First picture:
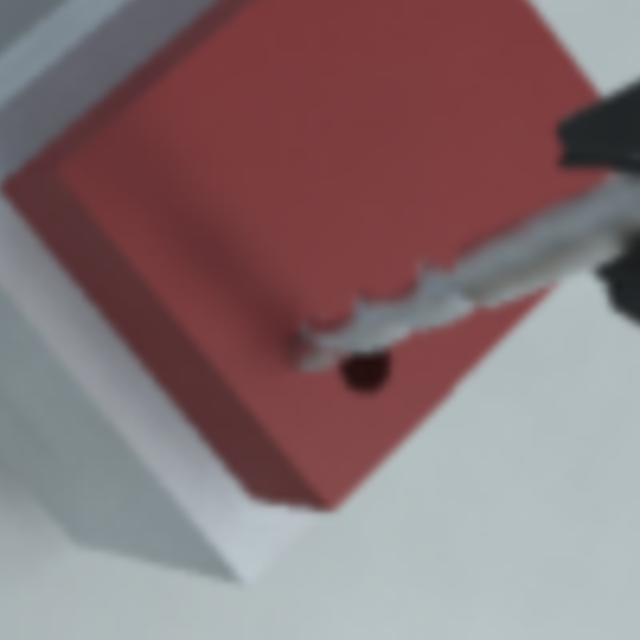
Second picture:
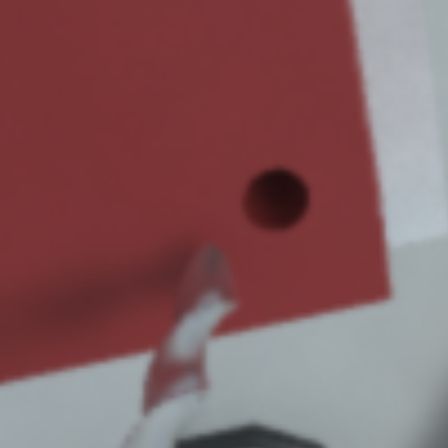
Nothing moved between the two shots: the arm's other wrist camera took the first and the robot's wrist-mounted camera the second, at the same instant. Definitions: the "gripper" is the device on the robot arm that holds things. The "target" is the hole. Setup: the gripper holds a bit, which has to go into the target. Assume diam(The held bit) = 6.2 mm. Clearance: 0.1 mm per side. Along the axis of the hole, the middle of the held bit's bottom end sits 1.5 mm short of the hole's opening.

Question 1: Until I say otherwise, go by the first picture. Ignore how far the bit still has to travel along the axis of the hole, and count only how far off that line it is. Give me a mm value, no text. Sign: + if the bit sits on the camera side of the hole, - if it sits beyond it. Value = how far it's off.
8

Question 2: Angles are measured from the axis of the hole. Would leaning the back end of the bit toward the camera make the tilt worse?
Yes

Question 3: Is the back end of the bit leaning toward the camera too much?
Yes

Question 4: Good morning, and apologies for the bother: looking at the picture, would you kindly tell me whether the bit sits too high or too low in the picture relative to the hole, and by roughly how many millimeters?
Too high, by 2 mm

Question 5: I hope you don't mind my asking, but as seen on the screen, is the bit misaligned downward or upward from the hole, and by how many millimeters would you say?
Upward, 2 mm

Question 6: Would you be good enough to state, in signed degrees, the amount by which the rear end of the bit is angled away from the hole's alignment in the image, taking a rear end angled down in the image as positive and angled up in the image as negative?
-7.4°

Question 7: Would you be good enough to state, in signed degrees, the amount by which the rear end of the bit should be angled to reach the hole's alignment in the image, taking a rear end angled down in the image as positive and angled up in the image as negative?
+7.4°
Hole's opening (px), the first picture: (365, 364)
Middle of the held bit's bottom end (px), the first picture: (301, 347)
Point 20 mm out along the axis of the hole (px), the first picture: (450, 363)
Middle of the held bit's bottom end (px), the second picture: (217, 270)
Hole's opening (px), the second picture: (275, 200)
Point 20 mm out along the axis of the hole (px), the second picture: (276, 308)
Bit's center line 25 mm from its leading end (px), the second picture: (169, 409)
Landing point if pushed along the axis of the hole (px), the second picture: (217, 262)
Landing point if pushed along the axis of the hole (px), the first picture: (295, 347)

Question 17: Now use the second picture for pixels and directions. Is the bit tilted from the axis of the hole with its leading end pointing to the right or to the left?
Right

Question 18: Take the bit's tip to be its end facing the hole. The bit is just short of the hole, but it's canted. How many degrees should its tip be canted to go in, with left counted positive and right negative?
+8.2°
